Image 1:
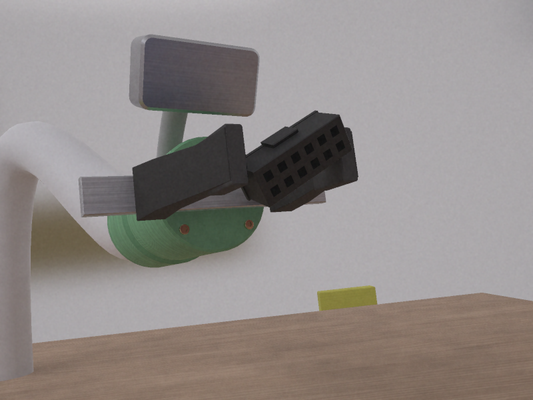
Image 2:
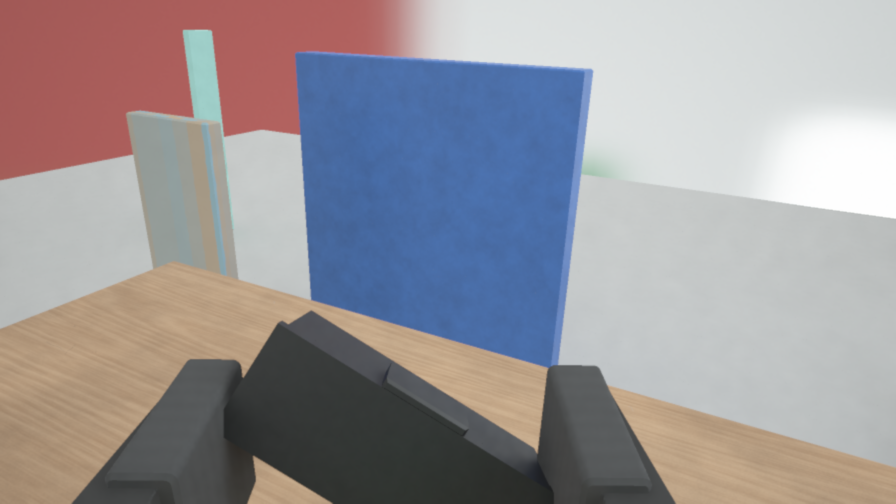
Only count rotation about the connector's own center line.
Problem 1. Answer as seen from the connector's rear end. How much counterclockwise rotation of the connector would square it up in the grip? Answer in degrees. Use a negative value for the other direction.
31
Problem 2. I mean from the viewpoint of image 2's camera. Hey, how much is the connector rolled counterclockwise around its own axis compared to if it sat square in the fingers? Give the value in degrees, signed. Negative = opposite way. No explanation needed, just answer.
-31
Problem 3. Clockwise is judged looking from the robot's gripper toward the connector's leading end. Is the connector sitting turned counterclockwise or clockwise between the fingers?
clockwise
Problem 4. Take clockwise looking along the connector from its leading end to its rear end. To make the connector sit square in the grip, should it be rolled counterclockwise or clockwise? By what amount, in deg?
clockwise, 31°
